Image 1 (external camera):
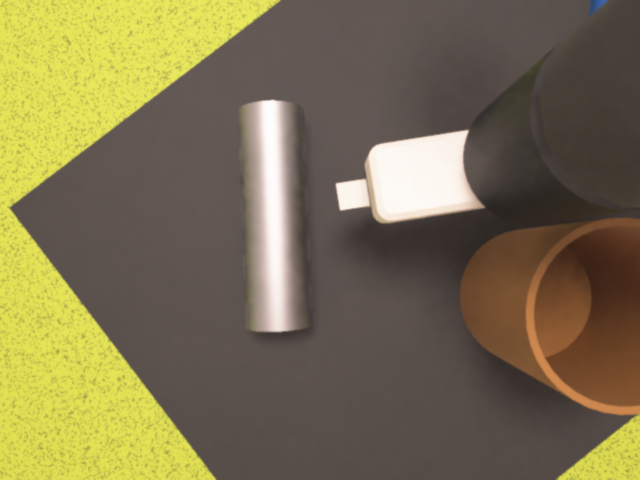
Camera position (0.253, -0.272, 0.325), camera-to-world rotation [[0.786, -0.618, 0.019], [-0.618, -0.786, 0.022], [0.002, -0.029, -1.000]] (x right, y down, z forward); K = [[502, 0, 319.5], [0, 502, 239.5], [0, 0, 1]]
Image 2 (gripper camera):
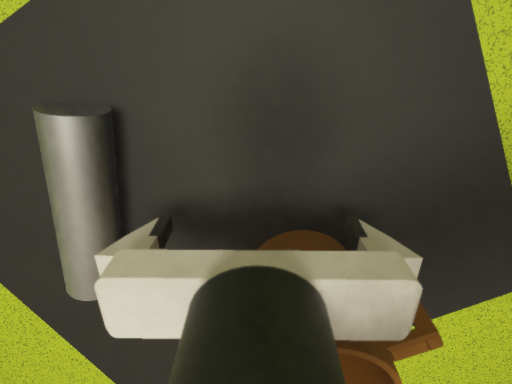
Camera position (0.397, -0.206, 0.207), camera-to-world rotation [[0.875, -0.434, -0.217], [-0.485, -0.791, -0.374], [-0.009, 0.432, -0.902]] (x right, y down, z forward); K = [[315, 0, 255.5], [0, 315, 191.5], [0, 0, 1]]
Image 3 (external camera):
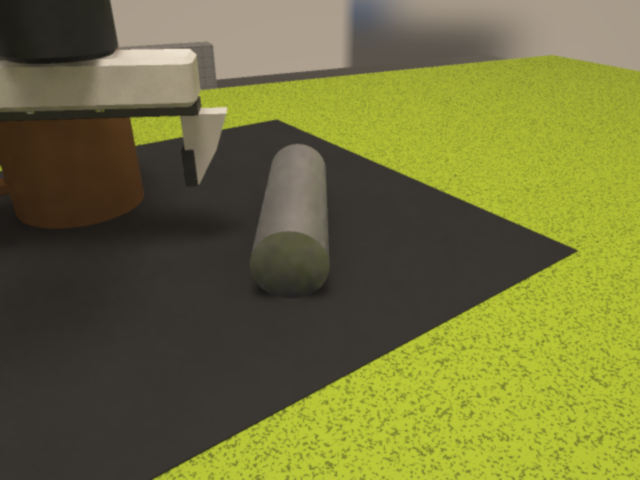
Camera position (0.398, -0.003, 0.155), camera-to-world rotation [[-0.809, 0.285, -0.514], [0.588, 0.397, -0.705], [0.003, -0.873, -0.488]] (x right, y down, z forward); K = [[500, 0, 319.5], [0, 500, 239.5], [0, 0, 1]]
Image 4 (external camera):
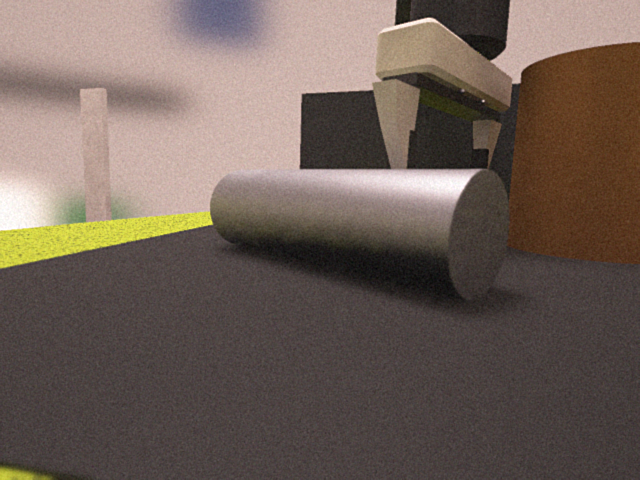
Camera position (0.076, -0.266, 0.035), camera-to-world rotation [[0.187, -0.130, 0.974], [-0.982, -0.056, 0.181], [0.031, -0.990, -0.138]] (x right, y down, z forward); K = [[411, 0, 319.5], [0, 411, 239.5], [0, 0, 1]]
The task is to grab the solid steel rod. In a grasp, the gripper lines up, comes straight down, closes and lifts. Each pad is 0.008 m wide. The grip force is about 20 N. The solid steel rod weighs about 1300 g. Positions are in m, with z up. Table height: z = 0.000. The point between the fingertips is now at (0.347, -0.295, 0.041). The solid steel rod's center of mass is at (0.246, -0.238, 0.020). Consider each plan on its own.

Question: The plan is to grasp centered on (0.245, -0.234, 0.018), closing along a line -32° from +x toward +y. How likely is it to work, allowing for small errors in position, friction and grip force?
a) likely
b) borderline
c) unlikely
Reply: a

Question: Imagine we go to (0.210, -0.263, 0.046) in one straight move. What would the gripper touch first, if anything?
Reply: Nothing

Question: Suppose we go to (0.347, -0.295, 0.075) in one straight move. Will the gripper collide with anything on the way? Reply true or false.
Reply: false
